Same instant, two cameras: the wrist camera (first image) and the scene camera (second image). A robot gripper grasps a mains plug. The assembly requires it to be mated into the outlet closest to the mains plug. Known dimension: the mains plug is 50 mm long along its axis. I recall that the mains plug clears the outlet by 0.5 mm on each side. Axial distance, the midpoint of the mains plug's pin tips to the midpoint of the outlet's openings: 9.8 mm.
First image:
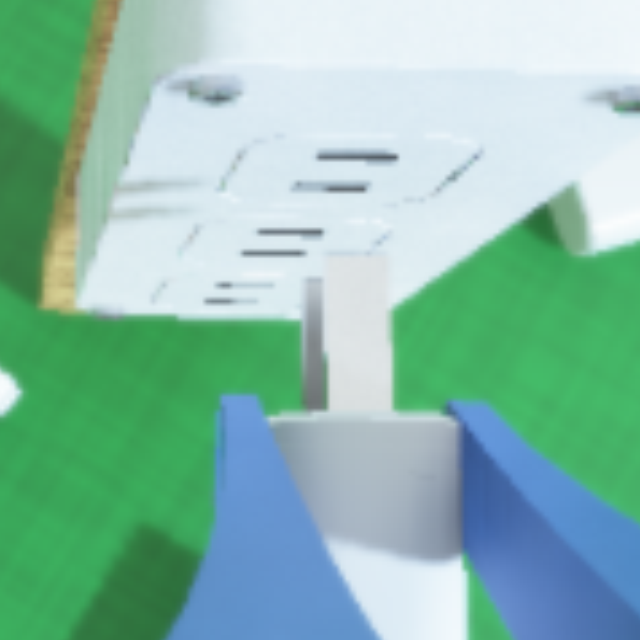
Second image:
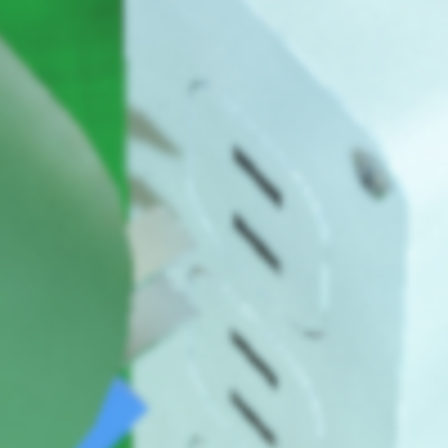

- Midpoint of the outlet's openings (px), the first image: (343, 172)
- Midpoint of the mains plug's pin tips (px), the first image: (343, 265)
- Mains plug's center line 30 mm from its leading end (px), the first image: (348, 556)
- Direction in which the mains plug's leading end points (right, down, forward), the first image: [0.01, -0.99, 0.14]
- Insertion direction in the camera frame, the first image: [0.03, -0.99, 0.14]
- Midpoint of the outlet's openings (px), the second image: (256, 210)
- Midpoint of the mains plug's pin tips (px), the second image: (181, 260)
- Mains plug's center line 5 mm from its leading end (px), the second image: (142, 285)
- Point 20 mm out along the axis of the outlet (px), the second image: (102, 309)
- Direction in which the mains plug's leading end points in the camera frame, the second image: [0.78, -0.52, 0.36]
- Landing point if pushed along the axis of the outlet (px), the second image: (256, 211)
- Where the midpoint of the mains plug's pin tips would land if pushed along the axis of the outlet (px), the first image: (342, 173)
